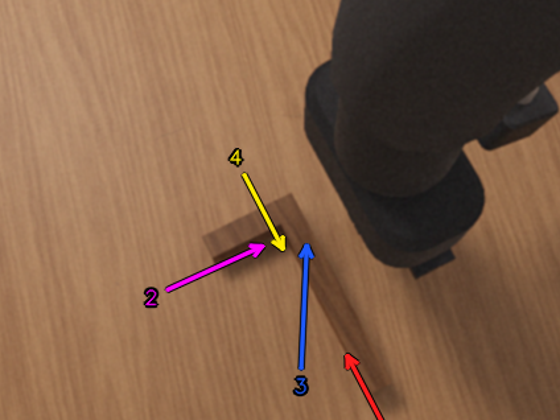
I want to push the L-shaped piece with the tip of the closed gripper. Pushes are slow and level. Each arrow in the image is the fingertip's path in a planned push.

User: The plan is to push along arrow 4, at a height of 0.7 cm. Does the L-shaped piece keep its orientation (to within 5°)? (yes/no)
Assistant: yes
